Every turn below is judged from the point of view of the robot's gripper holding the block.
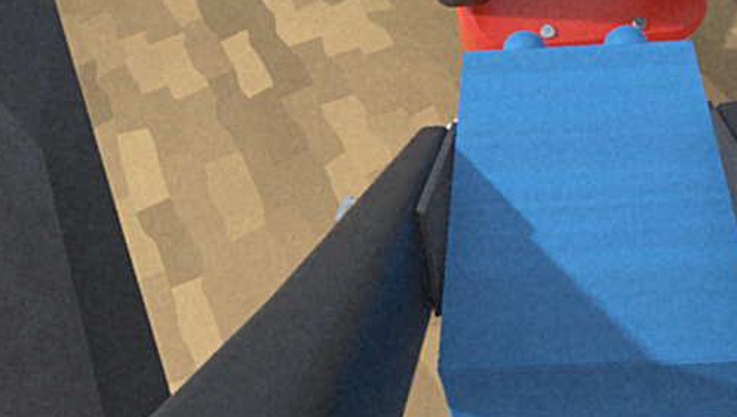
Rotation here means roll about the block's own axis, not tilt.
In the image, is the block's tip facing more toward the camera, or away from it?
away
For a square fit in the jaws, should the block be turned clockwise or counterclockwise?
counterclockwise
